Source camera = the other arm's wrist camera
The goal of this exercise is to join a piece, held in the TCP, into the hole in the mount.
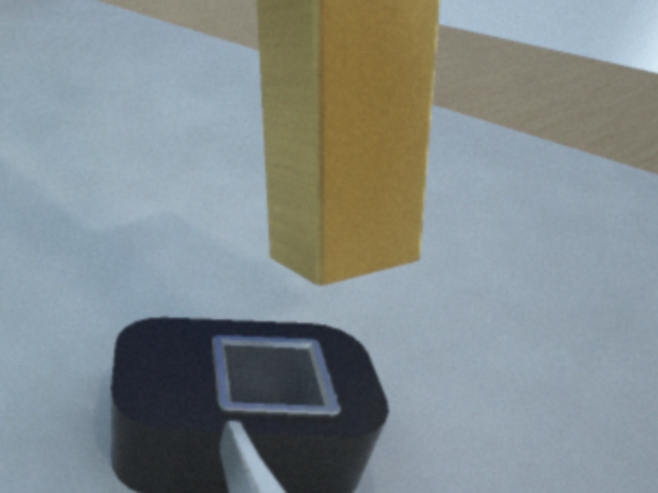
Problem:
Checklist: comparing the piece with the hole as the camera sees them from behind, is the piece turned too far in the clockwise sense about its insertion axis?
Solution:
No
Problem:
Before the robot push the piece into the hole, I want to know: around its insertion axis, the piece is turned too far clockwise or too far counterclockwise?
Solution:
Too far counterclockwise
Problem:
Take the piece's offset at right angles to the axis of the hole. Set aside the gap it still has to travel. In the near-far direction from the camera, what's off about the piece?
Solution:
It's too near the camera.
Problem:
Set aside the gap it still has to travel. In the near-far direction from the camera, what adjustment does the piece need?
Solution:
Move it farther from the camera.
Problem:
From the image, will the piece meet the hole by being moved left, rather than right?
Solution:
Yes
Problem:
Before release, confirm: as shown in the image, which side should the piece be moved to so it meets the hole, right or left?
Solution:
Left
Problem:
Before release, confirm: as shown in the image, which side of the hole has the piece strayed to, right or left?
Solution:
Right
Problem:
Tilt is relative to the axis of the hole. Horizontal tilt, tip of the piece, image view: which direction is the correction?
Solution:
Left
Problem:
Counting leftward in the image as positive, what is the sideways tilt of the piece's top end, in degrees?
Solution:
14°
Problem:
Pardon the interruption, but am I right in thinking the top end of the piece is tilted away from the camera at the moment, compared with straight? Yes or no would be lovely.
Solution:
Yes
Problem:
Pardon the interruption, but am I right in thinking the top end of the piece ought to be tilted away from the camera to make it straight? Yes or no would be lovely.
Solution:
No
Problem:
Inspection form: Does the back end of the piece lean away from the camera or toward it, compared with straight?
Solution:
The back end leans 8° away from the camera.
